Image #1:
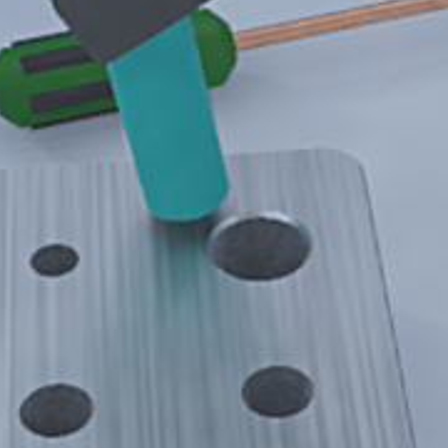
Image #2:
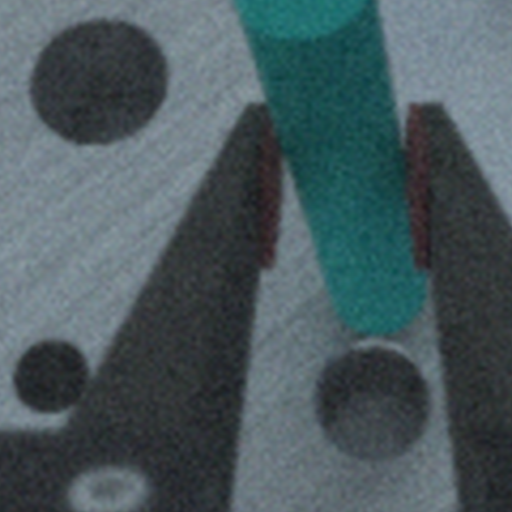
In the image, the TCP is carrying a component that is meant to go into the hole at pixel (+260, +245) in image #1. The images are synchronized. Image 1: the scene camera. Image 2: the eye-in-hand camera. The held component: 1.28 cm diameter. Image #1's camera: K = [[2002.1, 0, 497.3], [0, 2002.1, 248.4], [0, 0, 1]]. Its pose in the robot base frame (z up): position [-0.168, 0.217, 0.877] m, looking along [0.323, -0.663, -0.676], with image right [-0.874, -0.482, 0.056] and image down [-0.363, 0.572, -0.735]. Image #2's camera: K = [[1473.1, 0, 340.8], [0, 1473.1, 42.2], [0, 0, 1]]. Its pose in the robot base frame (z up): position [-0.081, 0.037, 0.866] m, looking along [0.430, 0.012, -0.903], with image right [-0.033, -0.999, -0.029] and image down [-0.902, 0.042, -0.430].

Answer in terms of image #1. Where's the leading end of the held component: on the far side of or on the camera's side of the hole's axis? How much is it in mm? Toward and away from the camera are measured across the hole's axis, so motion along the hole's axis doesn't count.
Far side, 9.1 mm
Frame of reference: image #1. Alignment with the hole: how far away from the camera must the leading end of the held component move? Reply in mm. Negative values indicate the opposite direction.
-9.1
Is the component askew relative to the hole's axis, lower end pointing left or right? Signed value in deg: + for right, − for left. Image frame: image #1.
8
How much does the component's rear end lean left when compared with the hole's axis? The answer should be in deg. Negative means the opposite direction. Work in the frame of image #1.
8
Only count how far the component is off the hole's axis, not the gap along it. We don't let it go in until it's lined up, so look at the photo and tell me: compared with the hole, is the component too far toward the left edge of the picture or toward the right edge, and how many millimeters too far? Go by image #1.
Toward the left edge, 10.3 mm
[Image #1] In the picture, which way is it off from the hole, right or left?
left
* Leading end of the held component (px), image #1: [187, 191]
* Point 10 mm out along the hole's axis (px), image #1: [258, 194]
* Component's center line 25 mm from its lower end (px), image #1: [153, 60]
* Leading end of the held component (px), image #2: [378, 288]
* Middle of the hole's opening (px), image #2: [374, 399]
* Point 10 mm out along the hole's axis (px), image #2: [373, 382]
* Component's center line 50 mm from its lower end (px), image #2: [331, 99]
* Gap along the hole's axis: 3.3 mm
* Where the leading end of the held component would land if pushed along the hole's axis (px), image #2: [378, 295]
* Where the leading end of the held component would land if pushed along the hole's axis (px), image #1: [188, 208]
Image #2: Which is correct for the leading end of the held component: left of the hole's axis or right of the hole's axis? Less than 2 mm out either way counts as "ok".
ok
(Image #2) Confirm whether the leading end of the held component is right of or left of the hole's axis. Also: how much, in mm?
Right, 0.7 mm
